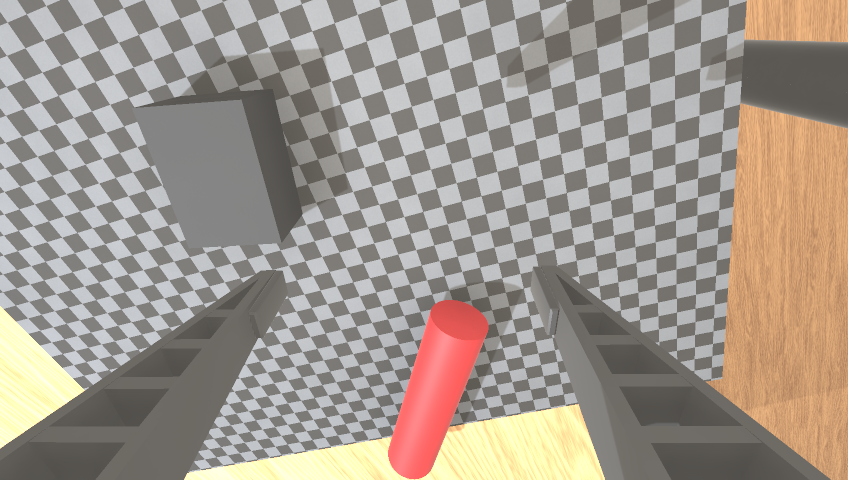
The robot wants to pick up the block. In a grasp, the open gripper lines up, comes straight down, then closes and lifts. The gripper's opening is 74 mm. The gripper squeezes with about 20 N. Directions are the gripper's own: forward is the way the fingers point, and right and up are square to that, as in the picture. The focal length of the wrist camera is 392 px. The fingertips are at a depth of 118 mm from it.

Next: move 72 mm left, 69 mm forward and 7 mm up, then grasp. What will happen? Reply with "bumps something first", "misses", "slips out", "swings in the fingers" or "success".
bumps something first

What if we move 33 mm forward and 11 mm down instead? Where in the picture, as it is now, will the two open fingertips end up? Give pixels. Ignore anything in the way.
(320, 258) and (510, 255)

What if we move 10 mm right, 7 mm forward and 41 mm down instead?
(340, 363) and (543, 361)

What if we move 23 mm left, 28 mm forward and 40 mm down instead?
(273, 323) and (450, 321)

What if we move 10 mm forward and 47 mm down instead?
(319, 369) and (514, 367)
